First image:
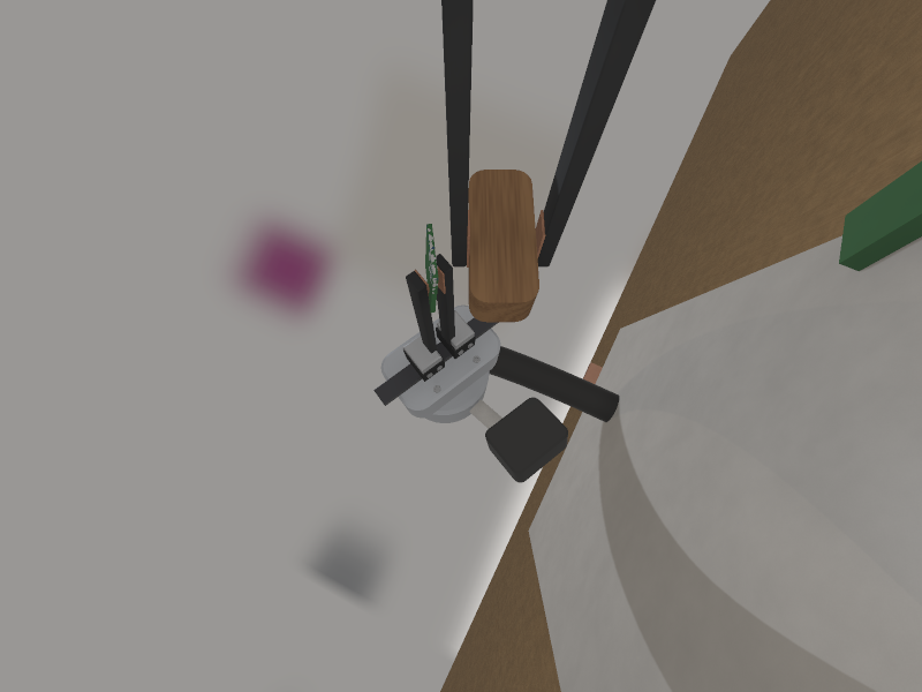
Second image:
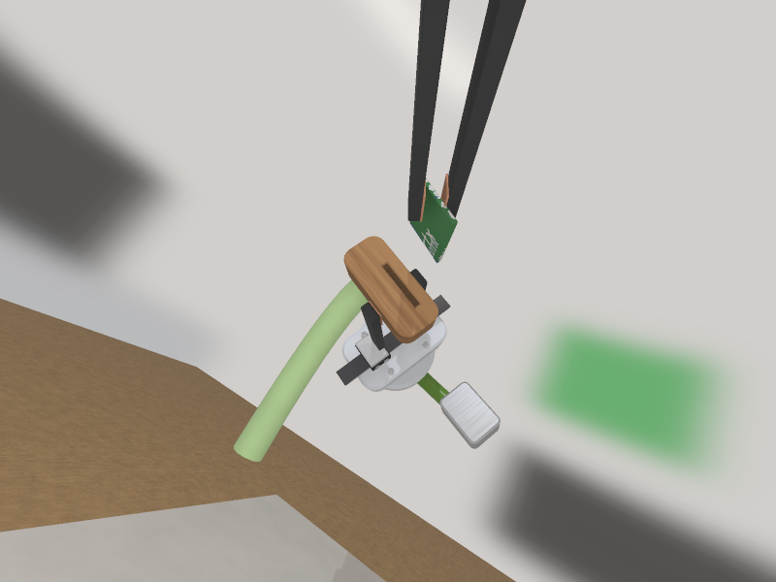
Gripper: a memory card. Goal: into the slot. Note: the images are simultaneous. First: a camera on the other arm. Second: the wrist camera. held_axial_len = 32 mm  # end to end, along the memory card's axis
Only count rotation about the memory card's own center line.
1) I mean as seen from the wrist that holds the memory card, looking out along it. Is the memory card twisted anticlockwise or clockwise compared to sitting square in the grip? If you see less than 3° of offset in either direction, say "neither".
anticlockwise
